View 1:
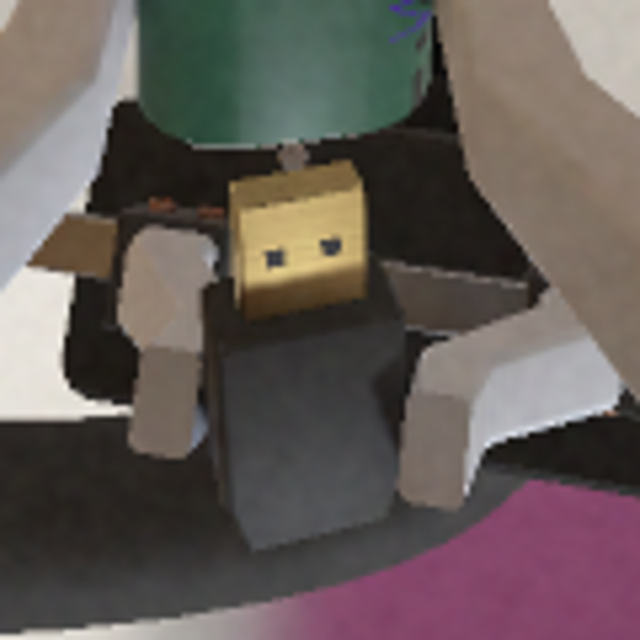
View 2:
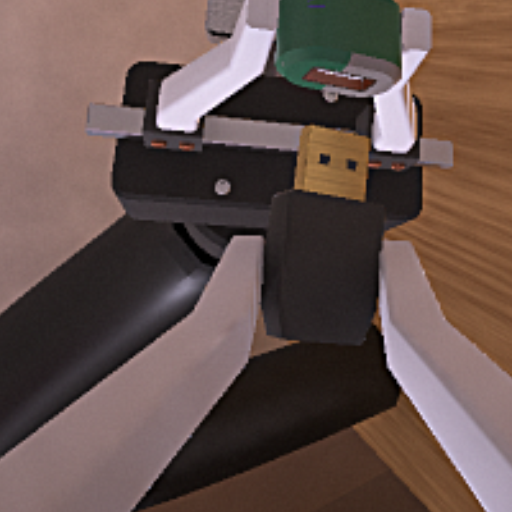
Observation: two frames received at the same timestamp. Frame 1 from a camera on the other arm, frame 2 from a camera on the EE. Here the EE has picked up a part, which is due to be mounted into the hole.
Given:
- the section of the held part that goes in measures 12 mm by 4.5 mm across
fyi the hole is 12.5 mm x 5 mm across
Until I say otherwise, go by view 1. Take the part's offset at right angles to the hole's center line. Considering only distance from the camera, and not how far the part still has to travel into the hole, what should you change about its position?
Move it closer to the camera
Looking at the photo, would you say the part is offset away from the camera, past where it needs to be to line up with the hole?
Yes
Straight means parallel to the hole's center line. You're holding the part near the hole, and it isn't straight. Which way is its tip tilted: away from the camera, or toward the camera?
away
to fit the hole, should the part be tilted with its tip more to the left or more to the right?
right
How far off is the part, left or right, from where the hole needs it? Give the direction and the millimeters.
1.4 mm right
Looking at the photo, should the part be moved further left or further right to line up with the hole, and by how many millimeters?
Further left, 1.4 mm
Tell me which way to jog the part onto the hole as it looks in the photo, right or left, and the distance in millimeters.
Left, 1.4 millimeters
